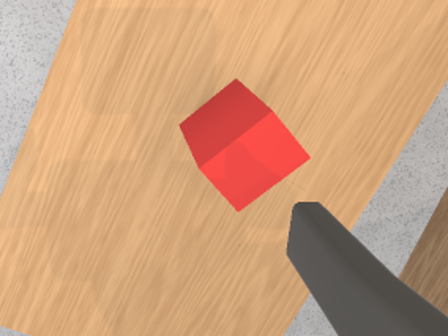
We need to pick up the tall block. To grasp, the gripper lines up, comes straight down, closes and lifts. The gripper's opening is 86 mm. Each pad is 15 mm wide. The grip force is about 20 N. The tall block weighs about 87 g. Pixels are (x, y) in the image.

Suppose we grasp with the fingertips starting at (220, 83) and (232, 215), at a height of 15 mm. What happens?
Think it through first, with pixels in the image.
Way in: clear.
The fingers overlap it by 53 mm from their tips.
Width at the pads: 39 mm
Once gripped, the pads press on it about 10° from head-on.
Weight: about 87 g
Center of mass: (237, 139), 3 mm horizontally from the middle of where it's gripped
The pads can hold that.
Answer: It's held firmly, and lifts cleanly.
